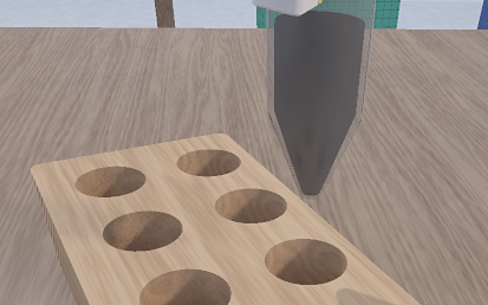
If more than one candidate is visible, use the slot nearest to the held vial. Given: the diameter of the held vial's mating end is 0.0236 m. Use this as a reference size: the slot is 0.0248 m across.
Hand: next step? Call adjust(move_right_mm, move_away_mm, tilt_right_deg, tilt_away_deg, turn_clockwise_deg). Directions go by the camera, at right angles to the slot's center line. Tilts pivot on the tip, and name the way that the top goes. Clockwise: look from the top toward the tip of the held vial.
adjust(-0.2, 0.1, 0, 0, 0)
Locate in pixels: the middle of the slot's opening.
(306, 260)
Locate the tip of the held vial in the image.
(310, 194)
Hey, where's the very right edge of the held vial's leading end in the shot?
(321, 194)
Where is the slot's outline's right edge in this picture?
(347, 262)
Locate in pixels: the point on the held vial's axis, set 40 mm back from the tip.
(319, 26)
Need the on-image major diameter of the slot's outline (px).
83 px
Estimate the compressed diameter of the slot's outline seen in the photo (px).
46 px
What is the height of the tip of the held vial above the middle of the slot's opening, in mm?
21.5 mm
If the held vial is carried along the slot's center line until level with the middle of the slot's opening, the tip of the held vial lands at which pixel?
(306, 260)
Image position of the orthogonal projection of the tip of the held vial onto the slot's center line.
(309, 194)
